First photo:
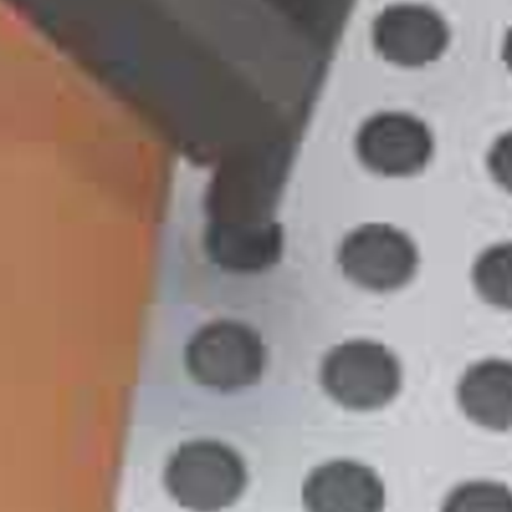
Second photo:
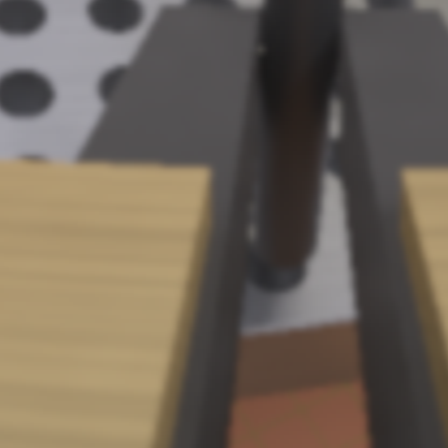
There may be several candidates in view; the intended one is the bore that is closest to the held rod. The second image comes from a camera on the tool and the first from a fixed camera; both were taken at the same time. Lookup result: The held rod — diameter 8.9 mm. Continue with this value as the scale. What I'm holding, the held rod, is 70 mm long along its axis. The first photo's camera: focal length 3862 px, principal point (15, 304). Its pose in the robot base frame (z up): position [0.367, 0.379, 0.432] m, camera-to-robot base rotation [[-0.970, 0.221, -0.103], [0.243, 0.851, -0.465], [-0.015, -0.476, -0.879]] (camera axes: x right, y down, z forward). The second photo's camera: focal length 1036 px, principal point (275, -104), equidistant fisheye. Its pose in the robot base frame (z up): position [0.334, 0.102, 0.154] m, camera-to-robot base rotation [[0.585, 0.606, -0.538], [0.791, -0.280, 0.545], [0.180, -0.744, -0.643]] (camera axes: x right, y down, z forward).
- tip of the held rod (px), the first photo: (238, 204)
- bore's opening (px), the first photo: (244, 239)
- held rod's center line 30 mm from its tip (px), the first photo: (293, 56)
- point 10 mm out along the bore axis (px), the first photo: (247, 198)
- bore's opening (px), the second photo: (274, 263)
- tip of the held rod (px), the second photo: (285, 242)
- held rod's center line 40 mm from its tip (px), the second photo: (302, 14)
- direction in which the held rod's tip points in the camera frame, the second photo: [-0.04, 0.83, 0.55]
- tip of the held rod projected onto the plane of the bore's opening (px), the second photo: (274, 269)
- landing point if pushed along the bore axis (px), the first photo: (236, 236)
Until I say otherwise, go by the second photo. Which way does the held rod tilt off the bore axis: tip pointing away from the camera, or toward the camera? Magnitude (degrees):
toward, 5°
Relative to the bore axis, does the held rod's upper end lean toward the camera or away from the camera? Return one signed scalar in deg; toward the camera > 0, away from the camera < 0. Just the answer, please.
-5
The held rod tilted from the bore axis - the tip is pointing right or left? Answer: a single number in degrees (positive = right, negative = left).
10
